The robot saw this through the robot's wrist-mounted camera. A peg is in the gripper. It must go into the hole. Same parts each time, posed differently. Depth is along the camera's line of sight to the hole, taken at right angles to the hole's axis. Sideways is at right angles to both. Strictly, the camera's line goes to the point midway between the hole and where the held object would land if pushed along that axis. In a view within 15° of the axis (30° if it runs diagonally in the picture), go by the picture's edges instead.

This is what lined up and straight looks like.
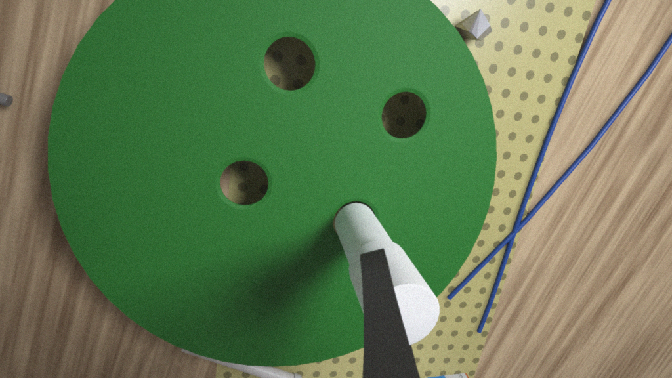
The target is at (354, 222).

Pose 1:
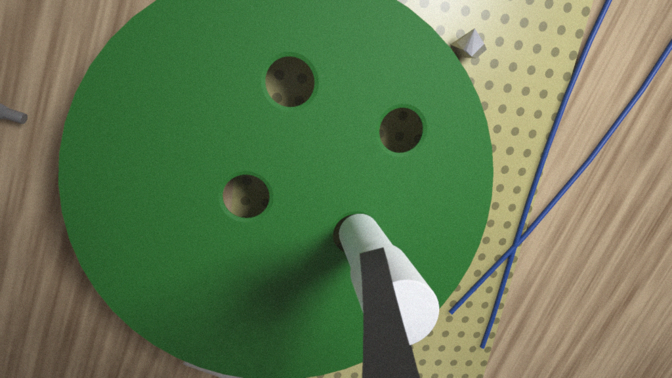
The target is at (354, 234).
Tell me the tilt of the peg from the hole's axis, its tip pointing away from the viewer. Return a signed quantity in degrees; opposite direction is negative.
3
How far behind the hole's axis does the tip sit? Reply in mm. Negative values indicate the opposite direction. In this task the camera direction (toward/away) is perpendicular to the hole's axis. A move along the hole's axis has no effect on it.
0
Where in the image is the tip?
(358, 233)

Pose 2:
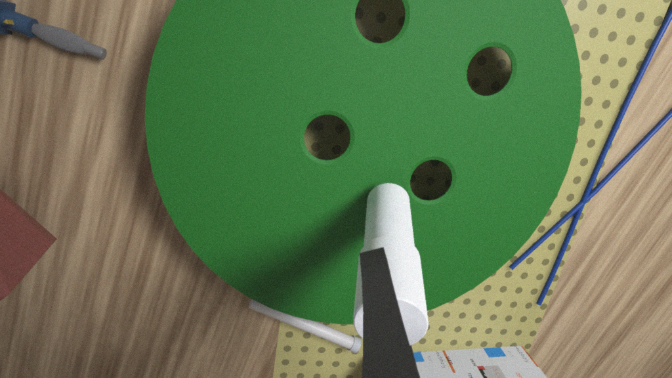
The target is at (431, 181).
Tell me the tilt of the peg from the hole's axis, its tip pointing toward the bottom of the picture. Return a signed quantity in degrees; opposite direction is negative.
-9
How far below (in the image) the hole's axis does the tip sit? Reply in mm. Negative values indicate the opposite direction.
8
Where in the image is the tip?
(388, 201)

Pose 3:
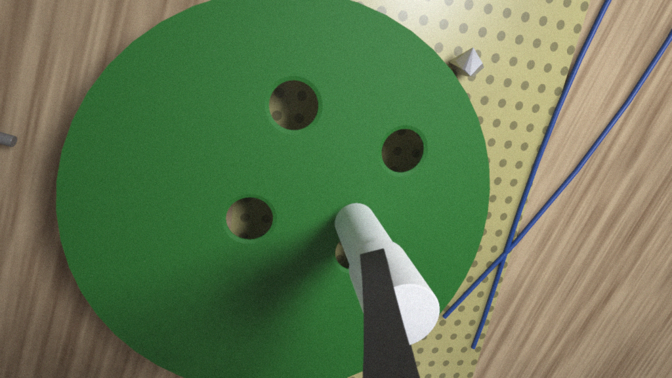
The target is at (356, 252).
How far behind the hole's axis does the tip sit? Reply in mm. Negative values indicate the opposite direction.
-18
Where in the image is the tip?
(354, 222)

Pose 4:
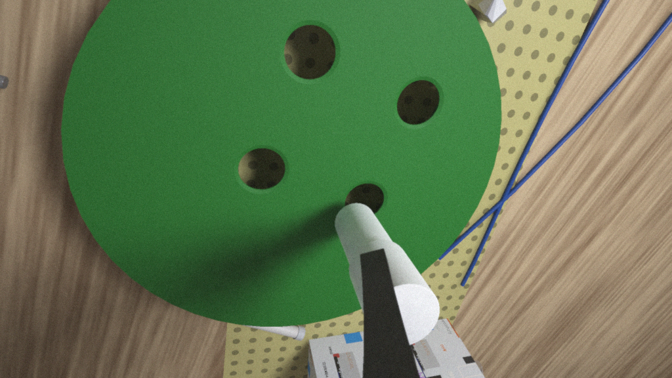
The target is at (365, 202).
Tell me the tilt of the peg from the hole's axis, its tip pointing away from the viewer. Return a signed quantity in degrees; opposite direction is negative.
11
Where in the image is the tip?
(354, 222)

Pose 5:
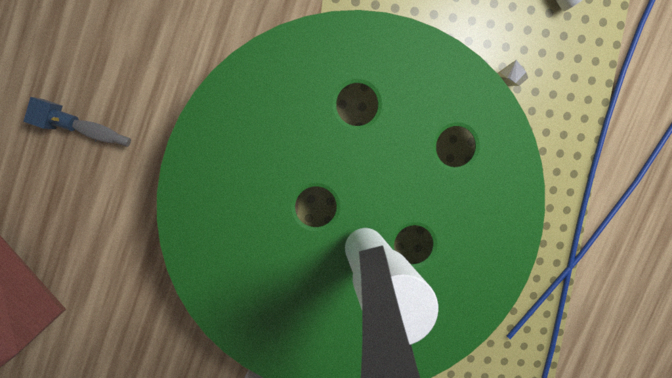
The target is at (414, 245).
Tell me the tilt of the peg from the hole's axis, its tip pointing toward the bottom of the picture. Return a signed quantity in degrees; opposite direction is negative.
0
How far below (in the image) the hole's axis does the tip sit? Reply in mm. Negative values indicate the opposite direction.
-2
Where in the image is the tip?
(364, 247)

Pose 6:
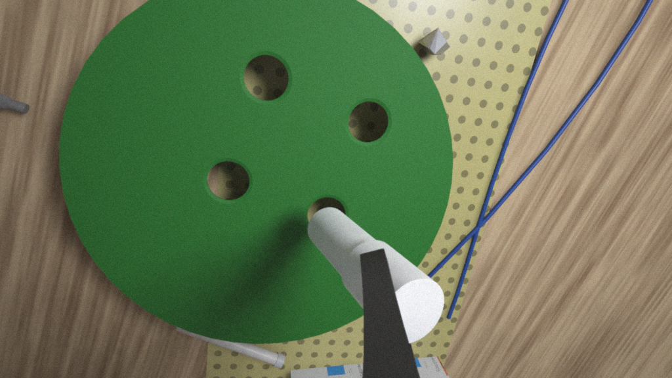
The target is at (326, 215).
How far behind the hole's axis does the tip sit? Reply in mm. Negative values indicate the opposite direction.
-7
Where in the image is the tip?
(327, 226)

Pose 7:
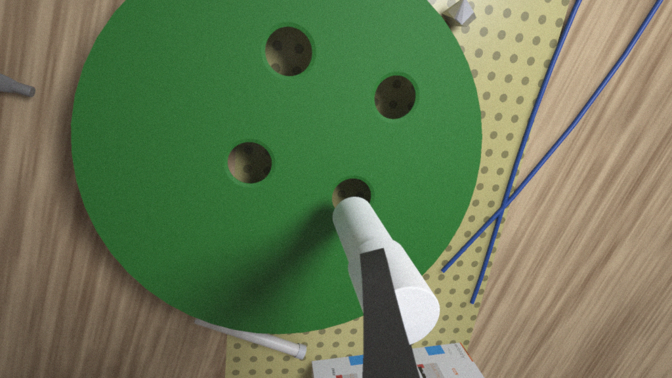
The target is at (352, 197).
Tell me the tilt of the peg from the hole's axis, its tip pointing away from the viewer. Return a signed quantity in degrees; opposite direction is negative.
-2
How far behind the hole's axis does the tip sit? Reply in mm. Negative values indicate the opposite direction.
0
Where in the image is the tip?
(352, 215)
